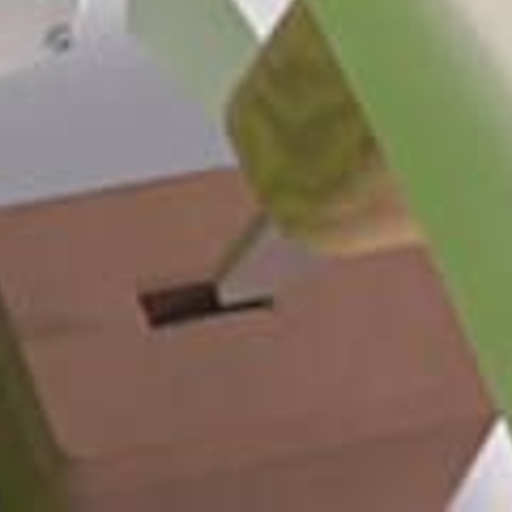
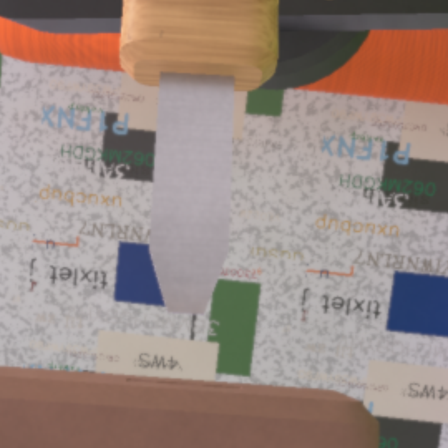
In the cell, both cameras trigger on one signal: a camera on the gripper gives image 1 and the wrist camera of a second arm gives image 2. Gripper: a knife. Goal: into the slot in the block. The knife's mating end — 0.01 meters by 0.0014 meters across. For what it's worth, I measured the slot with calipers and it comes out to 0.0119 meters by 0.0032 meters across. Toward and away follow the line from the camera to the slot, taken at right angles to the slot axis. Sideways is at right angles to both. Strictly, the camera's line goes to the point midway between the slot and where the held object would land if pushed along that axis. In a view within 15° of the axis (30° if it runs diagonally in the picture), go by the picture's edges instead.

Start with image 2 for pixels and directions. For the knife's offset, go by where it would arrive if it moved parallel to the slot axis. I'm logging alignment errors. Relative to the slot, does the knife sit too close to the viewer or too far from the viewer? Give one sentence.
It sits too far from the viewer.
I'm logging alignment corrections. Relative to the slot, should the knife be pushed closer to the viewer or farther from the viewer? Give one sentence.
It should be pushed closer to the viewer.
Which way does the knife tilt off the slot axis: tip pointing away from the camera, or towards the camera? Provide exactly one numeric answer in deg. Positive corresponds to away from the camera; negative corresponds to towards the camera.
-11
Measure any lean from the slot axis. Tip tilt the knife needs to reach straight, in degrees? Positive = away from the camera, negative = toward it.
+11°
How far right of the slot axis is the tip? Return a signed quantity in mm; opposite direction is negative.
0
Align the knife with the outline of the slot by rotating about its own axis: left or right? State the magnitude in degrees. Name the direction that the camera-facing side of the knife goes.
0°
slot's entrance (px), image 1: (200, 295)
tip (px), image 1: (242, 297)
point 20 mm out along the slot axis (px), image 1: (237, 176)
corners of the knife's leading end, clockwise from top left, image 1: (217, 297), (262, 288), (266, 296), (221, 305)
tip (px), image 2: (185, 313)
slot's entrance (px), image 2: (184, 383)
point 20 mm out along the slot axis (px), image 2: (195, 212)
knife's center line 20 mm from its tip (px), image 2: (193, 158)
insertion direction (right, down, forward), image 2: [-0.07, 0.97, -0.25]
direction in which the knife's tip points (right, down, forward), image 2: [-0.06, 0.90, -0.43]
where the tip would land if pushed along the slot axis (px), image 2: (181, 381)
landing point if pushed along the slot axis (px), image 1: (226, 342)
